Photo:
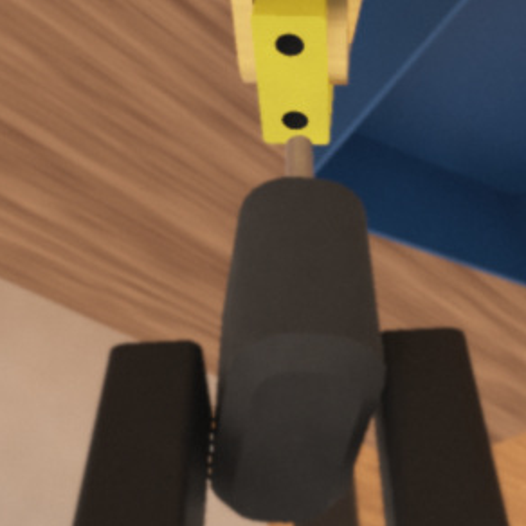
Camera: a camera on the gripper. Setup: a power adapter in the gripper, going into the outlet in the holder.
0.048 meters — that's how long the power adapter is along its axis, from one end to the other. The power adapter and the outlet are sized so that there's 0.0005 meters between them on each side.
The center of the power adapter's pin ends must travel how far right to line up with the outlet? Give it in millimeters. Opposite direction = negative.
-2
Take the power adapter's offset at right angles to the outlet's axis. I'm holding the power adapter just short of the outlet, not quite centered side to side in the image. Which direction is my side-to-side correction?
Leftward.
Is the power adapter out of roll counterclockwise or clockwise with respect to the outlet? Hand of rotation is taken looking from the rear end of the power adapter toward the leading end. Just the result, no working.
Clockwise
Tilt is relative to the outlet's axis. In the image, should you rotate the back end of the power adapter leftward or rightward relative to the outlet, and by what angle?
Leftward, 4°
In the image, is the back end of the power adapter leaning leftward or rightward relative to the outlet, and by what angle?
Rightward, 4°
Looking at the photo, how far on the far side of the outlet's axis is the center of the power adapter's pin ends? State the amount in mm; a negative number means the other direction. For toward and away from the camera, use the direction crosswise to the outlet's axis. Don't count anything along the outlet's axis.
2
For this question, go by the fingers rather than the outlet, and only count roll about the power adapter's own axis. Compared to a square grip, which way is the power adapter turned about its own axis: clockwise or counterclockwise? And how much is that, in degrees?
Clockwise, 12°
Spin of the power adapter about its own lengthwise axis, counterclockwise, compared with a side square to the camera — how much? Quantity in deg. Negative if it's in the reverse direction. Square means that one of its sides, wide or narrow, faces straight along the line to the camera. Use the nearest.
-10
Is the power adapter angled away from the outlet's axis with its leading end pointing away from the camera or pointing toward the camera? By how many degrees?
Away, 11°
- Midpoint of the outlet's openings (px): (292, 84)
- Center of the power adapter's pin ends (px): (289, 189)
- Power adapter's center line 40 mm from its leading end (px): (292, 393)
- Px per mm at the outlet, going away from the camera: 3.9
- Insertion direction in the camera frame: [0.06, -0.71, 0.71]
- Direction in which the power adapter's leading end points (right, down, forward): [-0.04, -0.57, 0.82]
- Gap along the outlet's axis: 24 mm
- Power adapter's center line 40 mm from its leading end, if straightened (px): (263, 423)
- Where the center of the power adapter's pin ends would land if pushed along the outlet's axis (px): (300, 92)
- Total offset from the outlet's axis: 2 mm
